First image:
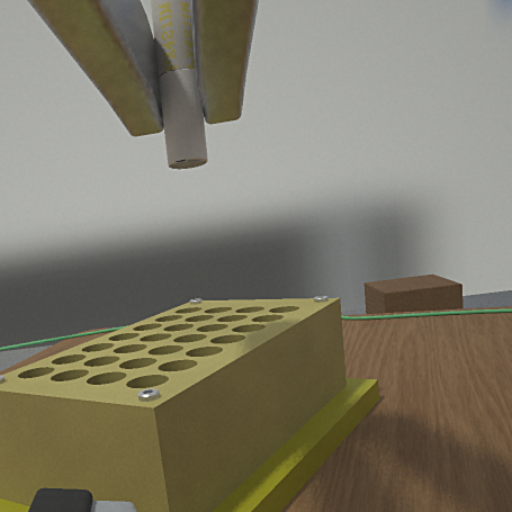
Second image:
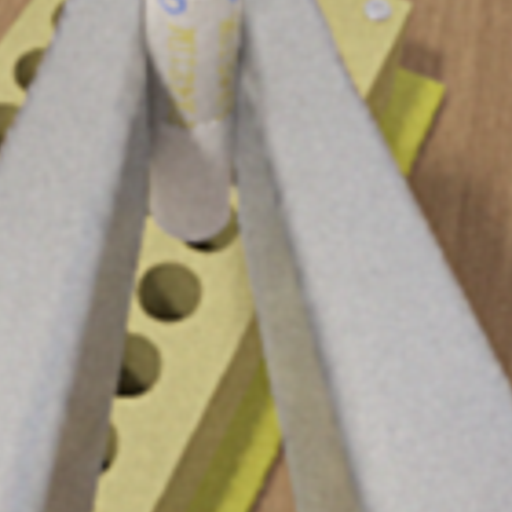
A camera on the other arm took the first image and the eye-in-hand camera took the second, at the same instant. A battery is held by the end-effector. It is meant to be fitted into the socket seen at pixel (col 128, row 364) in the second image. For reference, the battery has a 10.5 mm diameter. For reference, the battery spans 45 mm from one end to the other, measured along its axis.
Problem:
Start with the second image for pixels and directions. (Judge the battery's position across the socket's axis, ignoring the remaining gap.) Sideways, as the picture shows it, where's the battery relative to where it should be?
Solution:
Too far right
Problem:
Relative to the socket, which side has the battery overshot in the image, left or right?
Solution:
Right
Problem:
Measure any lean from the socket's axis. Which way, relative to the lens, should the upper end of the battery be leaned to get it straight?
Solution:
Toward the lens
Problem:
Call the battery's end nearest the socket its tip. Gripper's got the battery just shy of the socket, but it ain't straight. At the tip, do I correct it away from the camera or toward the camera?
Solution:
Away
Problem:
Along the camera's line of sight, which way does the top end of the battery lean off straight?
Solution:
Away from the camera
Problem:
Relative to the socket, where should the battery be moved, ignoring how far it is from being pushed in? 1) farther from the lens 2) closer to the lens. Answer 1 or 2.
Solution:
1
